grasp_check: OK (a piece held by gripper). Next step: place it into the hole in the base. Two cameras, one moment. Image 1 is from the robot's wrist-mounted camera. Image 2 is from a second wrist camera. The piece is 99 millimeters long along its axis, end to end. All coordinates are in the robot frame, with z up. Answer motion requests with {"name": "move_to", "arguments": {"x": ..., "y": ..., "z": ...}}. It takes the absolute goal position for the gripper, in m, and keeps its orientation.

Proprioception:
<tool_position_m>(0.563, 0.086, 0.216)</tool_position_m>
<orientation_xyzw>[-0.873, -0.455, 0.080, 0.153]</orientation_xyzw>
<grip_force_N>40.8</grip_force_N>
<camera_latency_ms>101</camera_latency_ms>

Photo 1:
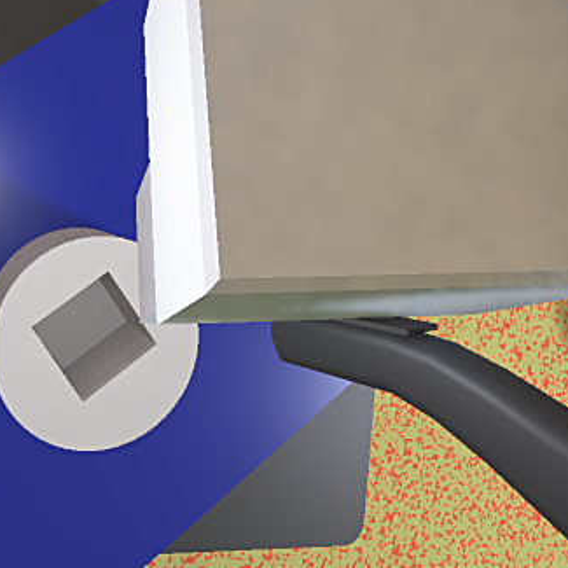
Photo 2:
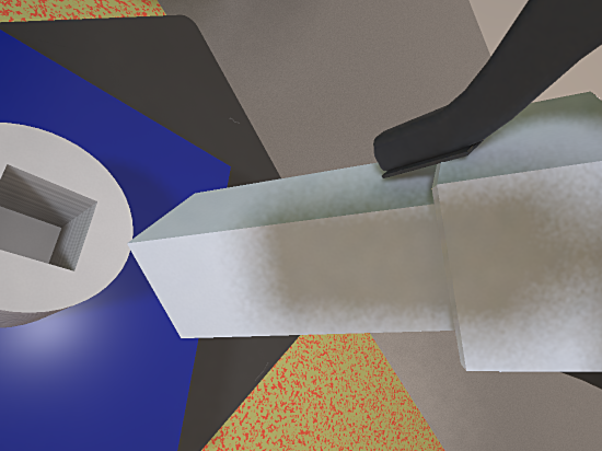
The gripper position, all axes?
(0.563, 0.086, 0.216)
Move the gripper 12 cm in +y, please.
{"name": "move_to", "arguments": {"x": 0.563, "y": 0.206, "z": 0.216}}
